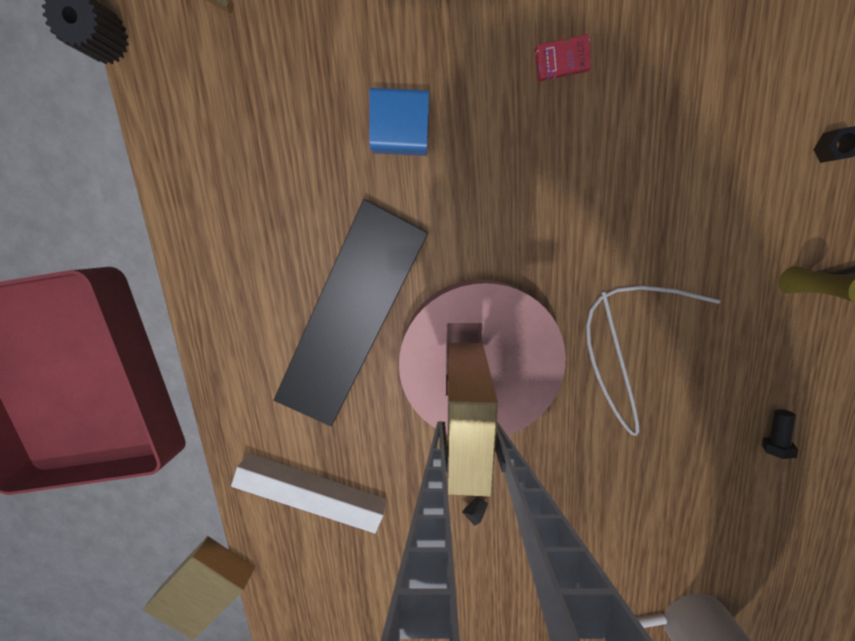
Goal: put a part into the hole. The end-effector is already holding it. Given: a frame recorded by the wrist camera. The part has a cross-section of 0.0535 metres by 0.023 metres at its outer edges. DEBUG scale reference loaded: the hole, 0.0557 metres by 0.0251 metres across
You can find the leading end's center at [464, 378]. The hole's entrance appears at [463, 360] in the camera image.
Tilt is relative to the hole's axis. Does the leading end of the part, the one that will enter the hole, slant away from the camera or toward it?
toward

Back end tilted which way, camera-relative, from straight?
Away from the camera.

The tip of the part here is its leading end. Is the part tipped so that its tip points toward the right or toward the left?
Its tip points toward the right.

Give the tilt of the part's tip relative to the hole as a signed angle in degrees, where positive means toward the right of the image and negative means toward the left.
+4°

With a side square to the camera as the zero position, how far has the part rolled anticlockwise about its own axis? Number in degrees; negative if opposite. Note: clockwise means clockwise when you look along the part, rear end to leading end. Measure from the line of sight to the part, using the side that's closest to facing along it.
-6

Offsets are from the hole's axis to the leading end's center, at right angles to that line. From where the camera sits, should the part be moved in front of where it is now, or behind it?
in front

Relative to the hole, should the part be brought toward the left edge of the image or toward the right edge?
It should be brought toward the right edge.

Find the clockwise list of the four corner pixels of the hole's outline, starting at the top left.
[446, 322], [482, 322], [479, 395], [445, 395]

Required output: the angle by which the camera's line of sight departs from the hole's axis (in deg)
21°

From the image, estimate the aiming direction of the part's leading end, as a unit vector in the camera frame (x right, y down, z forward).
[0.06, -0.29, 0.95]

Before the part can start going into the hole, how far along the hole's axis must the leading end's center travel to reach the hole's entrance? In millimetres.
10.2 mm

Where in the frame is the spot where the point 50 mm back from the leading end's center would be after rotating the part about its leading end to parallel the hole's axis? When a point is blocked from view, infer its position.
[473, 413]

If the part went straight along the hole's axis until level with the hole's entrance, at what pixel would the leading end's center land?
[463, 372]
